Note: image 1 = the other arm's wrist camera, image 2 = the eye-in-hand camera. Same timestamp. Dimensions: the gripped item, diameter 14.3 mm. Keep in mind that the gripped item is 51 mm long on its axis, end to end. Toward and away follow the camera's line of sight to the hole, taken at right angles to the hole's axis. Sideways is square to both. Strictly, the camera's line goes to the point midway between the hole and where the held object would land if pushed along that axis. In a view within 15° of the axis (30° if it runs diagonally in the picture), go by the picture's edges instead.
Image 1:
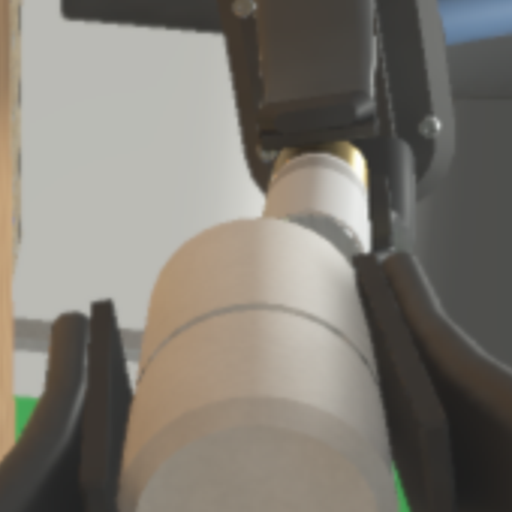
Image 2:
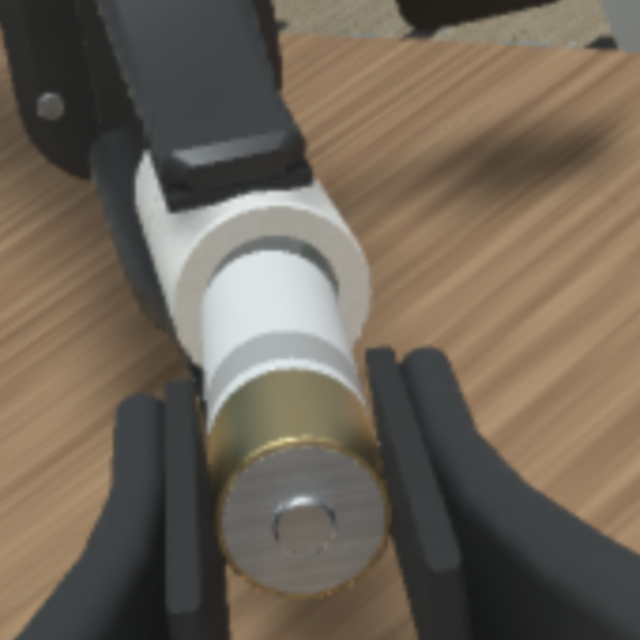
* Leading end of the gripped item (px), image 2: (269,315)
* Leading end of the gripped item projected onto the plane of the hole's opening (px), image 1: (316,332)

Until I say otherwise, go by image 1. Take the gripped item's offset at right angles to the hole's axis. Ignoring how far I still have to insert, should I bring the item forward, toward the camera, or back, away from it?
I should bring it forward.

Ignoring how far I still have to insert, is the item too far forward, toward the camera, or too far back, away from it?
It's too far back.
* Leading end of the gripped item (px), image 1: (309,268)
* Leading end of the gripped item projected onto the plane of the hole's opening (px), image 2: (242,255)
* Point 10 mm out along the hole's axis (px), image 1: (256,284)
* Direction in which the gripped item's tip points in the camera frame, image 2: [0.01, -0.35, 0.94]

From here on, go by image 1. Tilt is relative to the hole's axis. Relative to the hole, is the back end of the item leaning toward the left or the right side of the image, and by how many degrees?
Toward the right side, 3 degrees
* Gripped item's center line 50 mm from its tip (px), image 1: (319,179)

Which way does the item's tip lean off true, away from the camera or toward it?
Toward

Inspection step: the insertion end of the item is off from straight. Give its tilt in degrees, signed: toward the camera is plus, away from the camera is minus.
5°
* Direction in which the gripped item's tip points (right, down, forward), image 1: [-0.13, 0.30, -0.95]
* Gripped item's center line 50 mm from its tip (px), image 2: (304,521)
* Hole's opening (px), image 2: (272,299)
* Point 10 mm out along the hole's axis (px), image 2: (287,331)
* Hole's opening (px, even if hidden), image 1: (256,319)
